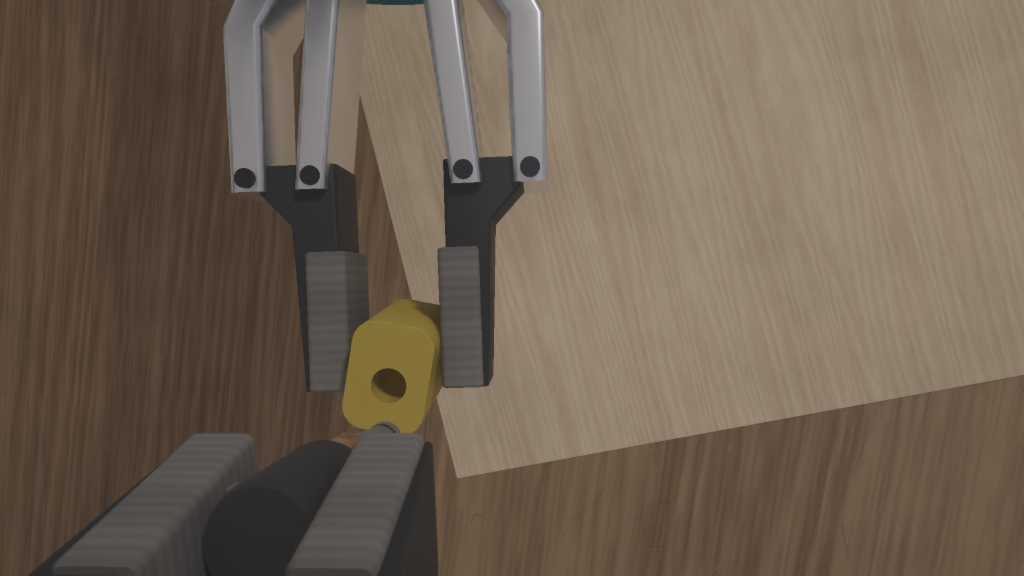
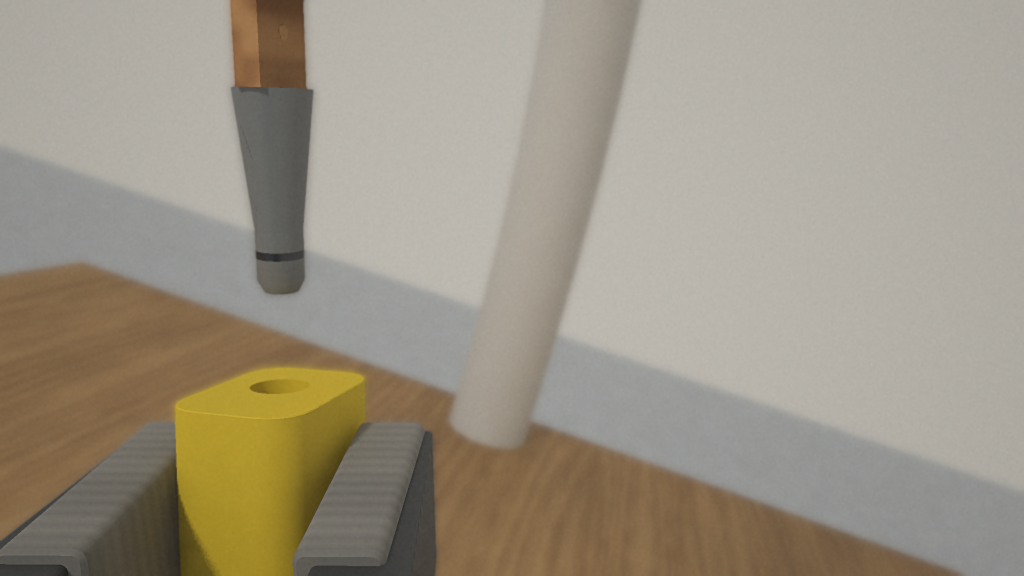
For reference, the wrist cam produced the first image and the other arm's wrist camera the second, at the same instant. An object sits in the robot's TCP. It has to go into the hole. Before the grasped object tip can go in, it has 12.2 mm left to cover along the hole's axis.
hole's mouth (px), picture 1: [388, 385]
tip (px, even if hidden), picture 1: [387, 436]
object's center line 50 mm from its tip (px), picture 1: [302, 507]
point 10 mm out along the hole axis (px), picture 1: [378, 398]
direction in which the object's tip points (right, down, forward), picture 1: [0.07, 0.00, 1.00]
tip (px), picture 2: [281, 290]
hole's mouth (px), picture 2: [279, 386]
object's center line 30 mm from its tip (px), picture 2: [272, 76]
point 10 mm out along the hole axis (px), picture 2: [278, 314]
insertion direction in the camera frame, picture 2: [-0.02, 0.99, 0.13]
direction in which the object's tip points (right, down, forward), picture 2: [-0.03, 0.97, 0.25]
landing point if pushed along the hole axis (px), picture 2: [283, 372]
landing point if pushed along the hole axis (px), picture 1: [399, 418]

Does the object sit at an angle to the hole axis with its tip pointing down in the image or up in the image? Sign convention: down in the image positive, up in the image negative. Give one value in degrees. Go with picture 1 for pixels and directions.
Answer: 7

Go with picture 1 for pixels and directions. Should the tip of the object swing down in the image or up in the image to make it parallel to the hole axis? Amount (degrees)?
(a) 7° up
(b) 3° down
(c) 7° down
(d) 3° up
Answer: a

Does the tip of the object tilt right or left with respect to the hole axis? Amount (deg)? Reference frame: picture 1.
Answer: right, 1°

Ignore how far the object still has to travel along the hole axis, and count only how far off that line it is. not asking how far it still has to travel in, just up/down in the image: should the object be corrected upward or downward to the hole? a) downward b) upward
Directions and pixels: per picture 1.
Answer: b

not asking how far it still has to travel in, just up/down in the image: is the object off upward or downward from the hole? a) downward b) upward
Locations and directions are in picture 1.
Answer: a

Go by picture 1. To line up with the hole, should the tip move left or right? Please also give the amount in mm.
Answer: left, 2 mm

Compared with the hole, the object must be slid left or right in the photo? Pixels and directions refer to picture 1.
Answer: Left
